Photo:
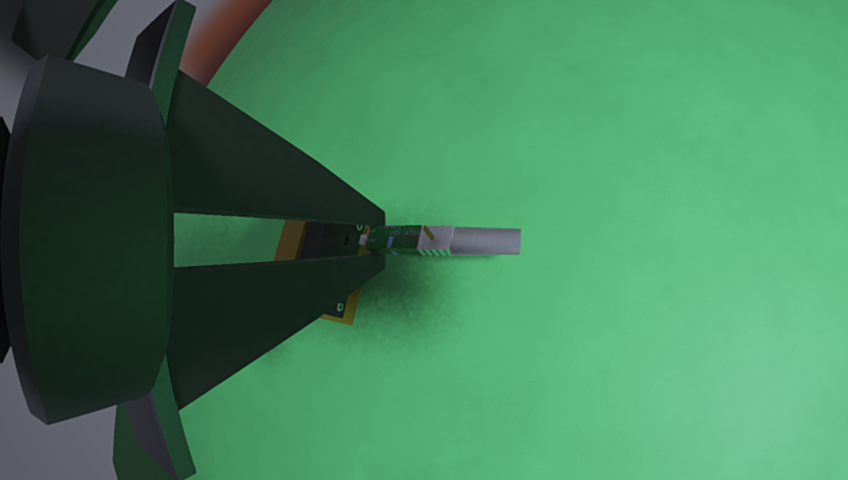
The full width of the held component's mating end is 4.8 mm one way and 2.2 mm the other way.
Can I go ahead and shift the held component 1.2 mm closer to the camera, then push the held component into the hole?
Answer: No. That move goes the wrong way. Tilt the held component's rear end 7 deg closer to the camera, pivoting on its tip. Twist it 6 deg counterclockwise, as seen from its rear end. Move the held component 1.2 mm farther from the camera. Then guide it straight in.
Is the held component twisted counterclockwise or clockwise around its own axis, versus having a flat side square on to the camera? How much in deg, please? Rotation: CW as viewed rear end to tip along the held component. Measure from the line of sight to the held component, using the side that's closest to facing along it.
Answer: Hard to tell from this view: probably between 51 deg clockwise and 15 deg clockwise. I'd look again from closer, or from another side.
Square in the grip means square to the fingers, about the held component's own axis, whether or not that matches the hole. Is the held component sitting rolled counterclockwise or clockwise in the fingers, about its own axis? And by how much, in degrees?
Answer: Can't tell exactly from this view: probably between 33 deg clockwise and 4 deg counterclockwise. I'd look again from closer, or from another side.
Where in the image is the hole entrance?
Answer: (346, 240)
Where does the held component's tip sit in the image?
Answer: (361, 239)
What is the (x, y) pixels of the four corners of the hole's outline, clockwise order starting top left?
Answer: (346, 234), (349, 236), (347, 245), (343, 244)
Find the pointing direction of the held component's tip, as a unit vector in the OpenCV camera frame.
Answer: [-0.91, -0.01, 0.42]
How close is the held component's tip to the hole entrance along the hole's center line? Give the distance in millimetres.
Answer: 11.2 mm
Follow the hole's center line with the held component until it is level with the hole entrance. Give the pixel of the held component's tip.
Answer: (345, 239)
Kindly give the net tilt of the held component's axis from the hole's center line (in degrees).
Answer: 7 deg
